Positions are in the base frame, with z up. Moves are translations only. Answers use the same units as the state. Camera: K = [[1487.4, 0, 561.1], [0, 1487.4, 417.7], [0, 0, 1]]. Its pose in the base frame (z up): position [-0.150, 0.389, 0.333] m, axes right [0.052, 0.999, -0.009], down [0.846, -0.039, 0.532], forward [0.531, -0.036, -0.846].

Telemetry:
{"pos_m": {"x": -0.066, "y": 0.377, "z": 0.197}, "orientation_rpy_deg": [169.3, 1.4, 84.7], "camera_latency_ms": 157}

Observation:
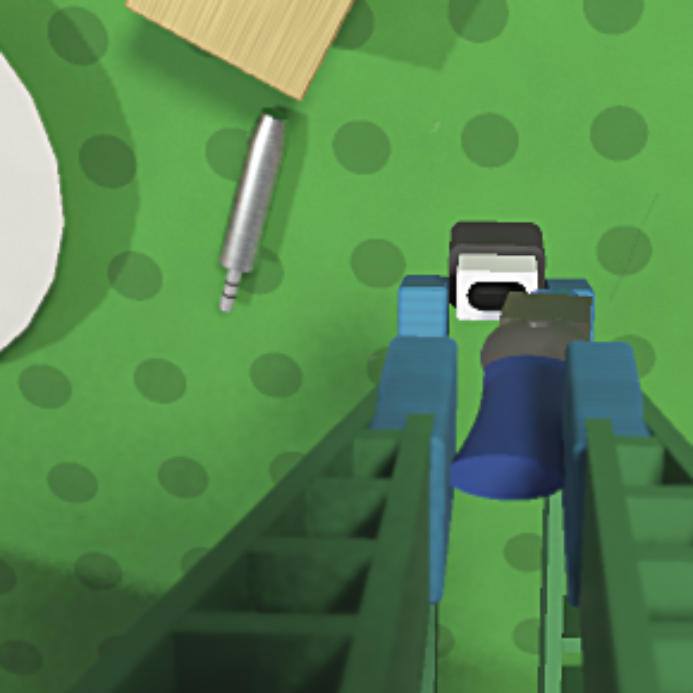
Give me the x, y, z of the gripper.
{"x": -0.066, "y": 0.377, "z": 0.197}
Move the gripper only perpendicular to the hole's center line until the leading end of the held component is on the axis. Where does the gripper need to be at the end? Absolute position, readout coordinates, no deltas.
{"x": -0.065, "y": 0.369, "z": 0.198}
